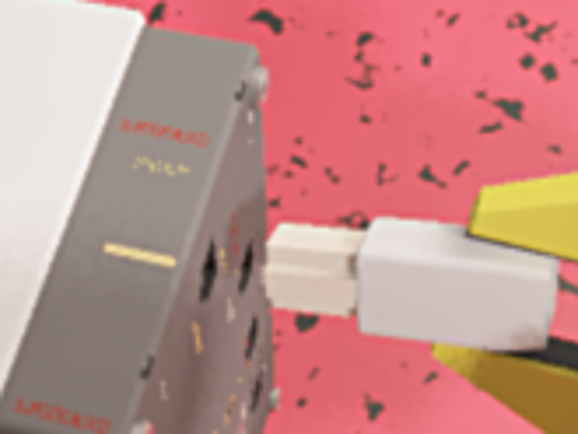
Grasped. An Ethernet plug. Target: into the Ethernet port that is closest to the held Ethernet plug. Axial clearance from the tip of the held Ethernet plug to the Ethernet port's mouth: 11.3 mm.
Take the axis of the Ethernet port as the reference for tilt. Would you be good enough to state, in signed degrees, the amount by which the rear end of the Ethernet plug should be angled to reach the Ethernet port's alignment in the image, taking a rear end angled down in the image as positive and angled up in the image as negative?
+6°

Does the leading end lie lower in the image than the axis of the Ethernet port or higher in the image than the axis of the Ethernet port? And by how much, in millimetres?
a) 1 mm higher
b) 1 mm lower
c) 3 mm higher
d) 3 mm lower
c

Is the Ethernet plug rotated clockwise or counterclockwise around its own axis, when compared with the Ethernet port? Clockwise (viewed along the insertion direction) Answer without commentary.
clockwise

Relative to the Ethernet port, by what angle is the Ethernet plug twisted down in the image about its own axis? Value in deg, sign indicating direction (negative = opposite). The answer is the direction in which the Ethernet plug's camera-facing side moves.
-26

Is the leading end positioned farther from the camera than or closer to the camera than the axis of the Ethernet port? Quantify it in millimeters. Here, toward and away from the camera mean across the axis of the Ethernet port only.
Hard to tell from this view: probably between 9 mm closer and 3 mm farther. A closer look or another angle would help.

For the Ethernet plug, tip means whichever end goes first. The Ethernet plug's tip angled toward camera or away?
away

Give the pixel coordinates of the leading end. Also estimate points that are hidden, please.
[275, 265]

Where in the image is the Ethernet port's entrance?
[209, 271]

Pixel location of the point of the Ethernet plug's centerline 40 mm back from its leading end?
[531, 293]

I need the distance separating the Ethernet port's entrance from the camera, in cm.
19.8 cm

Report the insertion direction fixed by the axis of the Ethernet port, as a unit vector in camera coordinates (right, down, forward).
[-0.95, -0.24, 0.20]

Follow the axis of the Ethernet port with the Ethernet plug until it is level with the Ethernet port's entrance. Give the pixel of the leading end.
[208, 251]

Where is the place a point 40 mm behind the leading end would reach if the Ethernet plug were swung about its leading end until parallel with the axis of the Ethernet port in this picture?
[526, 319]

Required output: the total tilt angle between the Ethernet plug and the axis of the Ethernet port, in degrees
12 deg

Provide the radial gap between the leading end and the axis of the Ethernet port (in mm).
6 mm
